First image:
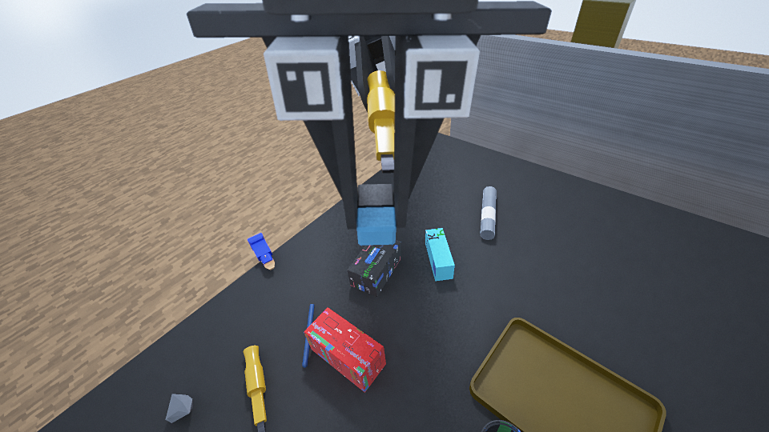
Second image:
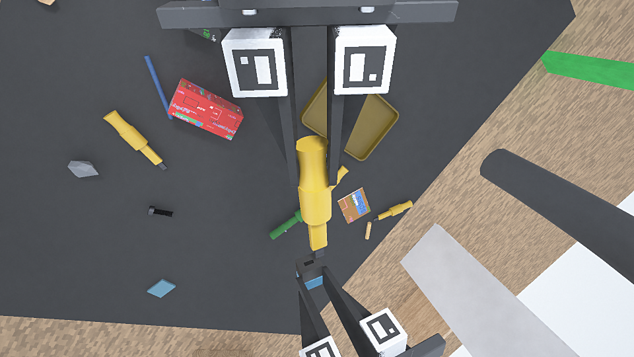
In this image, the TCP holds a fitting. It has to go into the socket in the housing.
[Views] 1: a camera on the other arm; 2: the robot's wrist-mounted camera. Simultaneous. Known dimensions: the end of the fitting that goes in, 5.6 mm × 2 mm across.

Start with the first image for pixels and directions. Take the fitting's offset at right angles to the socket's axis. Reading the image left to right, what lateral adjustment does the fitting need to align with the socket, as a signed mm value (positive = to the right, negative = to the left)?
-5.9 mm
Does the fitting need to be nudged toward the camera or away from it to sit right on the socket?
Away from it
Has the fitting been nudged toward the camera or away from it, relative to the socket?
Toward it
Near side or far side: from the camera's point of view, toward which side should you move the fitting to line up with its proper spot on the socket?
Far side
